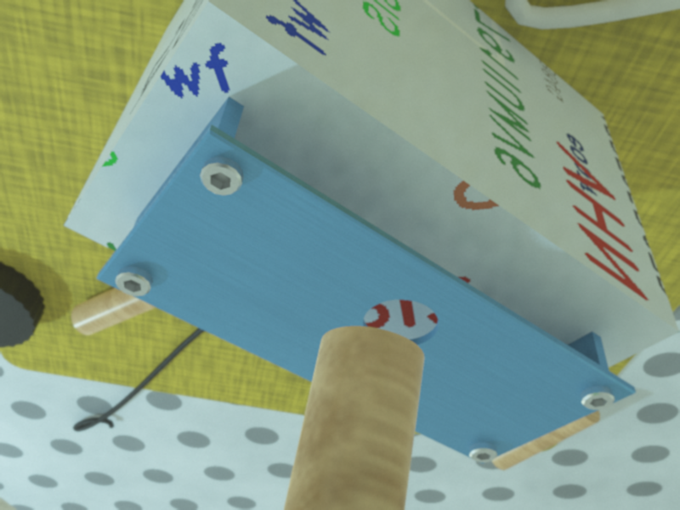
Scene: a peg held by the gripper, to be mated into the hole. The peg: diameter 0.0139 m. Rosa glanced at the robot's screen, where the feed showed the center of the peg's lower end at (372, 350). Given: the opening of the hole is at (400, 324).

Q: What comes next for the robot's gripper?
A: Tilt the peg's tail end 7° to the right and 12° toward the viewer, pivoting on its tip. Move the peg 4.3 mm to the right and 26.9 mm away from the viewer. Then push it straight in.
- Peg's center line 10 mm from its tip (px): (359, 423)
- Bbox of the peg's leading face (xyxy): [321, 326, 424, 372]
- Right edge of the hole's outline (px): (438, 325)
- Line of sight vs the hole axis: 51°
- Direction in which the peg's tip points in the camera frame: [0.19, -0.83, 0.53]
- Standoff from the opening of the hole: 26.1 mm
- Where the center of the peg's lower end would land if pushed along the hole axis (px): (378, 218)
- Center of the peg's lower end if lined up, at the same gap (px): (399, 451)
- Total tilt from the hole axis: 13°
